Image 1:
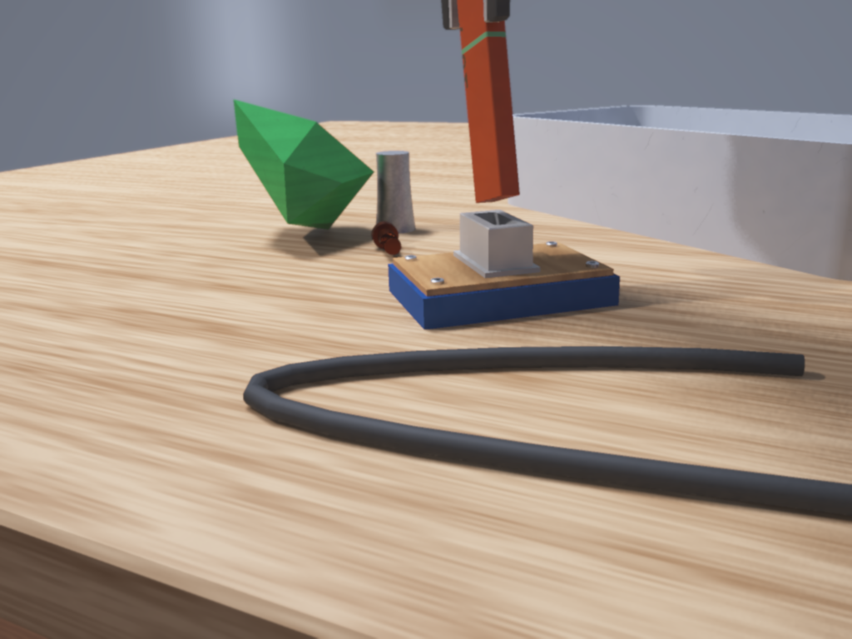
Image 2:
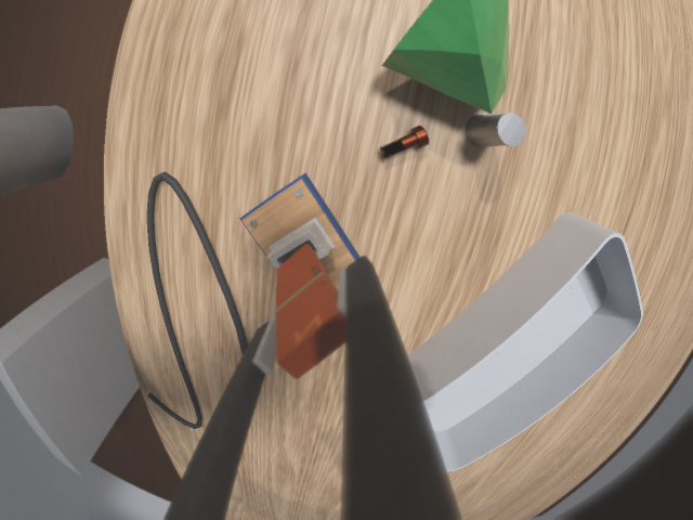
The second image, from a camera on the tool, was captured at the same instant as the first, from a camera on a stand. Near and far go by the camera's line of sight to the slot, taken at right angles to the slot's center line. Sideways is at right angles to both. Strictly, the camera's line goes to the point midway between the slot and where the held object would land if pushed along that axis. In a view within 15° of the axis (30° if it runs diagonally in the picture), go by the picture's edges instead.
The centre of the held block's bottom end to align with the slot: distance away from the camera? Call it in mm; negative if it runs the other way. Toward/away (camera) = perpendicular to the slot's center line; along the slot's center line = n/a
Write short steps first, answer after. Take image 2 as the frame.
Image 2: tip at (296, 261), slot at (296, 256)
Image 1: tip at (497, 199), slot at (495, 218)
Let g be the gap along the axis, d the offset away from image 2's camera, and s the offset to the right in image 2
s ≈ 1.0 mm
In image 2 it looks 2.8 mm out along the axis: 0.4 g + 0.92 d - 0.01 s = 2.8
In image 1 it looks 6.7 mm out along the axis: 0.98 g - 0.12 d + 0.16 s = 6.7
Solving: g = 6.7 mm, d = 0.1 mm
Final answer: -0.1
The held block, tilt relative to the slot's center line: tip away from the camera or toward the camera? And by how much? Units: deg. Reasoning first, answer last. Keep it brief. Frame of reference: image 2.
Tip at (296, 261)
50 mm back along its center line: (304, 295)
If it were straight, that would be at (273, 313)
The difference has a component of 26.8 px toward the camera
At about 2.32 px/mm, that's 26.8 / 2.32 = 11.6 mm
Its back end leans asin(11.6 / 50) = 13° that way, so its tip points away from the camera
Final answer: 13° away
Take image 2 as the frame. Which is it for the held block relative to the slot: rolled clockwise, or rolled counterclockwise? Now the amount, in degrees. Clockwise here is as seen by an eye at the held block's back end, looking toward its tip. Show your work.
Across its tip, its midline runs from (280, 274) to (312, 248)
Matched to the slot, that would run from (279, 273) to (313, 250)
So it's rolled about 5° counterclockwise
Final answer: 5° counterclockwise
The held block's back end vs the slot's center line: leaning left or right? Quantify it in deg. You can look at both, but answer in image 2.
9° right
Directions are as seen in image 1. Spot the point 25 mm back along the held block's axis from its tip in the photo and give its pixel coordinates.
(490, 128)
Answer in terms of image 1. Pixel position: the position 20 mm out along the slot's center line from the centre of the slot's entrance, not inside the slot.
(495, 161)
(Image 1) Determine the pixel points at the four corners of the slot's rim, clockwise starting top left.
(472, 213), (495, 211), (519, 223), (494, 225)
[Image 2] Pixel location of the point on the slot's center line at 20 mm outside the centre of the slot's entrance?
(289, 271)
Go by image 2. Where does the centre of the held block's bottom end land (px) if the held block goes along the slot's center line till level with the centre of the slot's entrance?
(298, 257)
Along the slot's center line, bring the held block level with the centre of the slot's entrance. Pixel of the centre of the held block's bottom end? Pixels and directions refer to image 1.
(497, 217)
